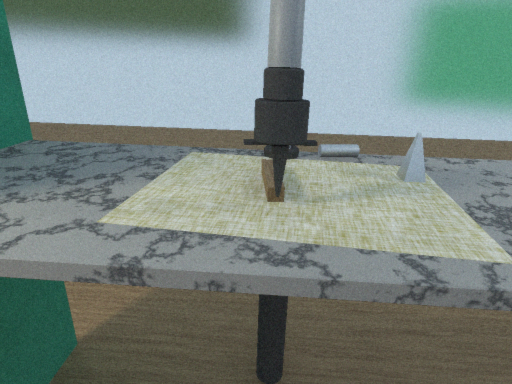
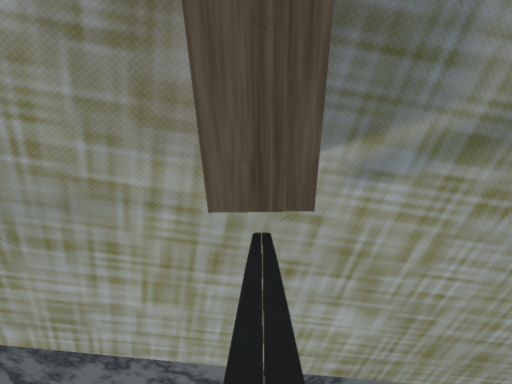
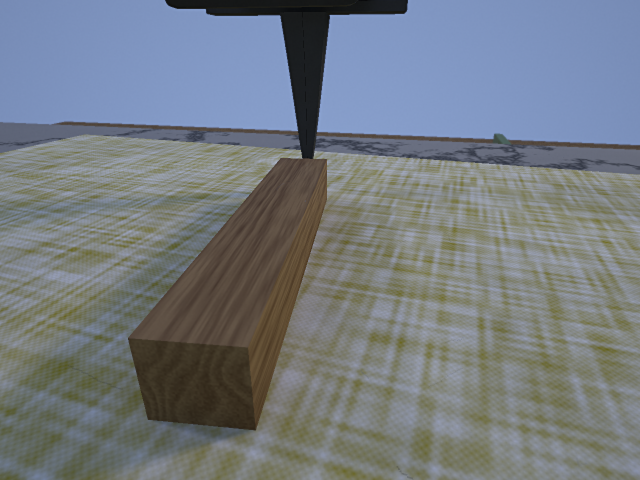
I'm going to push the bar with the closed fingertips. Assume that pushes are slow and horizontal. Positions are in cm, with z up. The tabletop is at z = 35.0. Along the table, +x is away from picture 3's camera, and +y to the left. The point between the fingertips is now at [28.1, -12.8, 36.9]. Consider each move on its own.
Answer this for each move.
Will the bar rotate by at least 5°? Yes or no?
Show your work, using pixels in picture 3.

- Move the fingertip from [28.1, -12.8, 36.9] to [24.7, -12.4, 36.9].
Center of mass: [273, 236]
Path: [308, 163] to [300, 177]
The line of the push goes through the center of mass.
That leaves almost no lever to turn it.
Answer: No

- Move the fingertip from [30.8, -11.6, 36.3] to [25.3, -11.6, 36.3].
Center of mass: [273, 236]
Path: [292, 160] to [286, 183]
The line of the push goes through the center of mass.
That leaves almost no lever to turn it.
Answer: No
